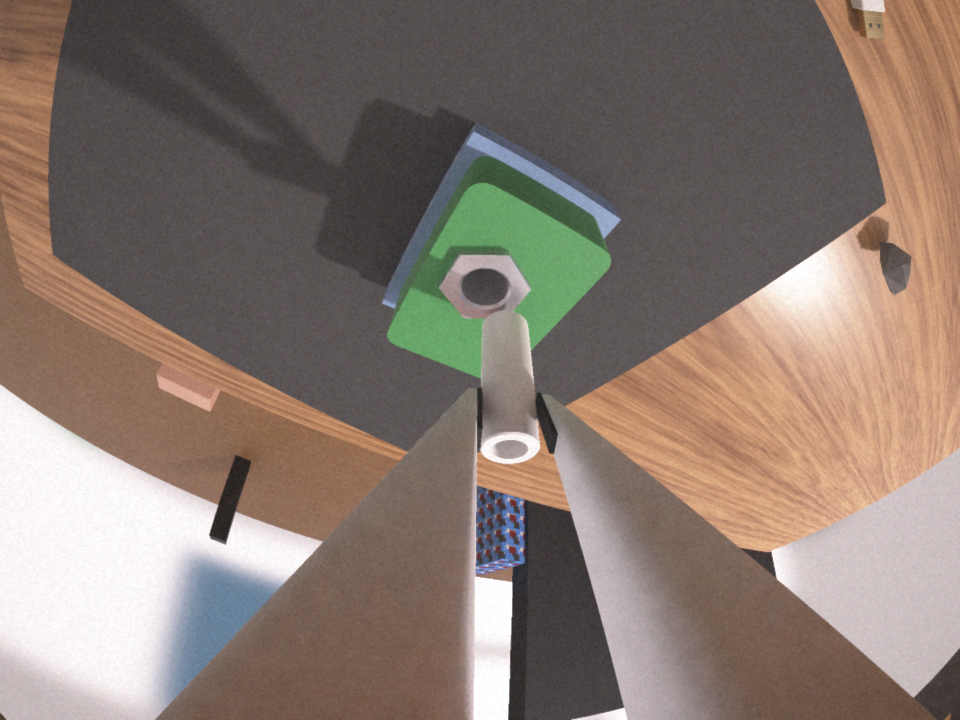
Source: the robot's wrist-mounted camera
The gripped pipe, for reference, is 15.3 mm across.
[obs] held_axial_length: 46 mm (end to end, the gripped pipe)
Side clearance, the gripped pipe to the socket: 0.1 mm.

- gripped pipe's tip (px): (504, 328)
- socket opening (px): (484, 289)
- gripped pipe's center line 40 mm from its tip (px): (509, 429)
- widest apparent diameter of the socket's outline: 47 px
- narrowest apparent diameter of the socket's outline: 37 px
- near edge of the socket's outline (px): (484, 270)
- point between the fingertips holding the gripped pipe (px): (508, 398)
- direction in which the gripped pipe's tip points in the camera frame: [0.01, -0.74, 0.67]
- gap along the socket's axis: 8 mm
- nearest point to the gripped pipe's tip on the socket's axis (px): (483, 304)

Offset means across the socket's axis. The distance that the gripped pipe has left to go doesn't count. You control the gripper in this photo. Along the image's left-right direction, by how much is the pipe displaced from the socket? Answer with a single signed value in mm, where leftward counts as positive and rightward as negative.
-7 mm

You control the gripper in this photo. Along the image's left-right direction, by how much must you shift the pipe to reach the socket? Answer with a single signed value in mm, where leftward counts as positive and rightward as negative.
+7 mm

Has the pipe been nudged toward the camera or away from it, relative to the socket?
Away from it

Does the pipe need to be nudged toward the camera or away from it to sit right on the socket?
Toward it

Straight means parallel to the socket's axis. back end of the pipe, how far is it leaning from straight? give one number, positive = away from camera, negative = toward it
-2°

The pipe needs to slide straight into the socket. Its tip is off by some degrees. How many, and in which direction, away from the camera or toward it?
2 degrees, away from the camera.

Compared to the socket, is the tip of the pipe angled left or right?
Left.

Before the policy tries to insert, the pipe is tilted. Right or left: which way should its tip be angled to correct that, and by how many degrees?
Right, 2 degrees
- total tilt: 3 degrees
